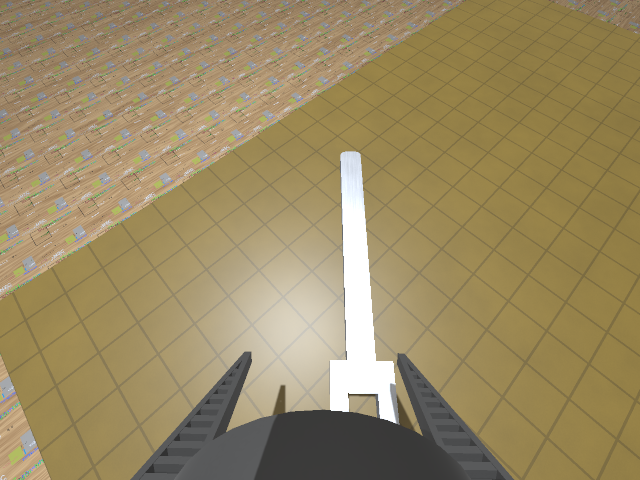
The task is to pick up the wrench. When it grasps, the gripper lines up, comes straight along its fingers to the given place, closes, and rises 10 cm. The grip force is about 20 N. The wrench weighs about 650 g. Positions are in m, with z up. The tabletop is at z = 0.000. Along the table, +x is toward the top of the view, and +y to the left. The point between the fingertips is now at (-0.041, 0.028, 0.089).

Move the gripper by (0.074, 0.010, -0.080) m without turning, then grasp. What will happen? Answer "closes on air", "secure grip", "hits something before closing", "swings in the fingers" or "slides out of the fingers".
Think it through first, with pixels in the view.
Open fingertips: (269, 274) and (354, 274)
Their height above the table: 0.009 m
Way in: a finger hits the wrench at (358, 281).
Answer: hits something before closing

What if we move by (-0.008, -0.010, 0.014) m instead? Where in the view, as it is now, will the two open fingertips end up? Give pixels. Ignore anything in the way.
(263, 373) and (427, 375)

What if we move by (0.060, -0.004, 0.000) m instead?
(269, 251) and (392, 252)
